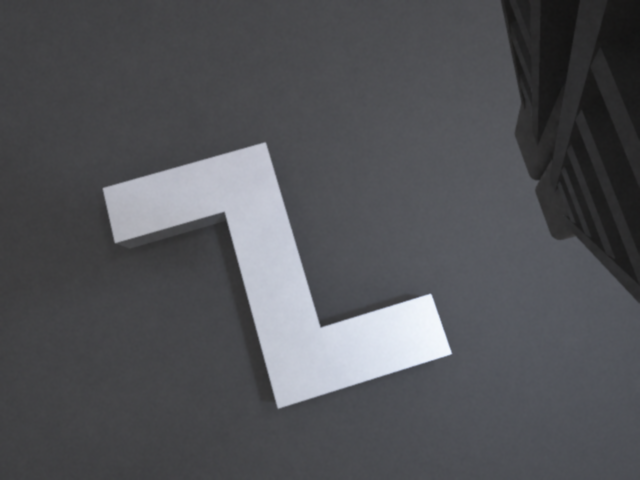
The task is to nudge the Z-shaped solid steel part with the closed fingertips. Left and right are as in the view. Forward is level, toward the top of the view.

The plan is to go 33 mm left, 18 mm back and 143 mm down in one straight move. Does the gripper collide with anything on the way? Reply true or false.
false
